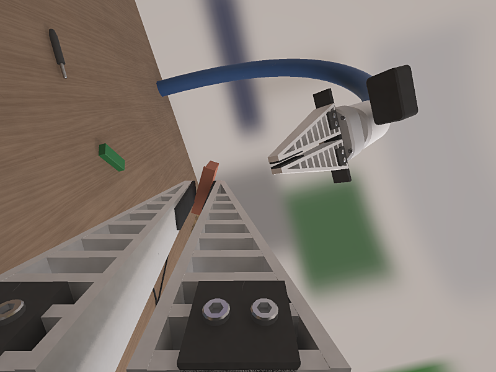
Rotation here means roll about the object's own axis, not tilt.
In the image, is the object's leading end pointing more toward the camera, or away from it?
Away

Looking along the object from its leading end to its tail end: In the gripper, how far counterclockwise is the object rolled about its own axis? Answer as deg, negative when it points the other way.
18
